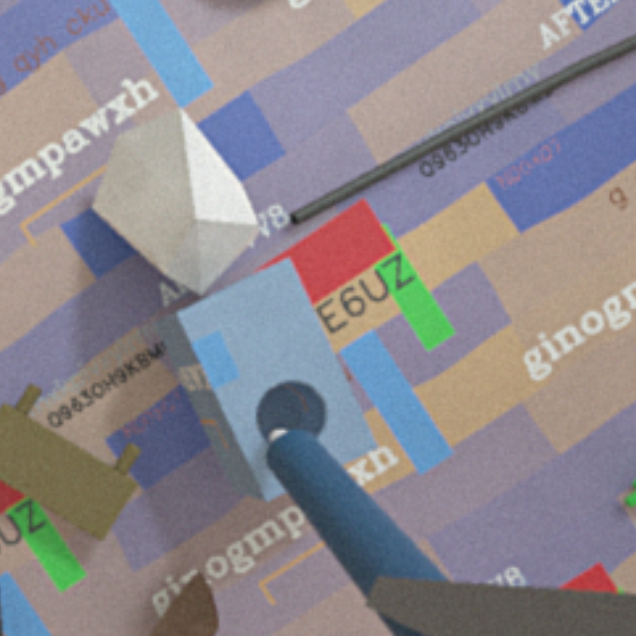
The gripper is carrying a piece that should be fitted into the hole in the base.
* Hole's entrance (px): (291, 416)
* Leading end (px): (273, 431)
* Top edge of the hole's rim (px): (294, 381)
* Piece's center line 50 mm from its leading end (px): (327, 496)
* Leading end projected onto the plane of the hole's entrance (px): (272, 431)

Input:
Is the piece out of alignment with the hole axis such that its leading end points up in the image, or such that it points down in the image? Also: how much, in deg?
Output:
Up, 19 deg

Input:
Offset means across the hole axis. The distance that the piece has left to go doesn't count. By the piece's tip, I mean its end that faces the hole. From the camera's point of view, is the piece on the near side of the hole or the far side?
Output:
The near side.

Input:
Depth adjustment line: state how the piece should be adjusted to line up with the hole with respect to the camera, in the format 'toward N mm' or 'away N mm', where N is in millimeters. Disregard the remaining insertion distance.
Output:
away 5.6 mm

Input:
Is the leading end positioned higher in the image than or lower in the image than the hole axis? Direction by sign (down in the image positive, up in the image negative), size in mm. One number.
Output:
5.0

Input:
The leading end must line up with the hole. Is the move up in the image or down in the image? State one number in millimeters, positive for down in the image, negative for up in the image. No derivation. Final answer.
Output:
-5.0

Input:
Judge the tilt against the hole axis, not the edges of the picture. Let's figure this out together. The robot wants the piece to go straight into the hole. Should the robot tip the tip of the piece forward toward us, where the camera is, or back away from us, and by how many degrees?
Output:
Forward toward us, 2 degrees.

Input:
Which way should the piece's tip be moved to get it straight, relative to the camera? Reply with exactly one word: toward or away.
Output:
toward
